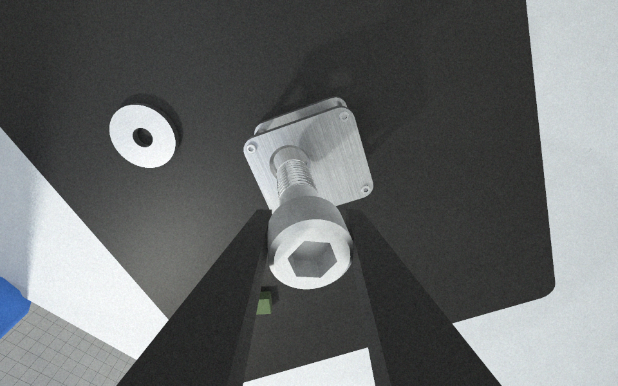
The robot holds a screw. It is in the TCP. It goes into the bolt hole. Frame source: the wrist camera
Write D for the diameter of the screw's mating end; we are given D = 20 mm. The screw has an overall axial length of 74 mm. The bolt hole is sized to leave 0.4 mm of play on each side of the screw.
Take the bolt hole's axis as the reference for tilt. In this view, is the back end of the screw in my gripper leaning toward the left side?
No
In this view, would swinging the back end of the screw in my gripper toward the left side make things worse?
No
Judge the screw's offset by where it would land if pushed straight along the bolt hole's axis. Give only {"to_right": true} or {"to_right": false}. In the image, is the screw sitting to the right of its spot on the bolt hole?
{"to_right": true}
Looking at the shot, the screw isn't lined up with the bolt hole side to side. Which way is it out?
Right
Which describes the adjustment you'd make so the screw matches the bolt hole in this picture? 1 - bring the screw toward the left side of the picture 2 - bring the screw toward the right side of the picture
1
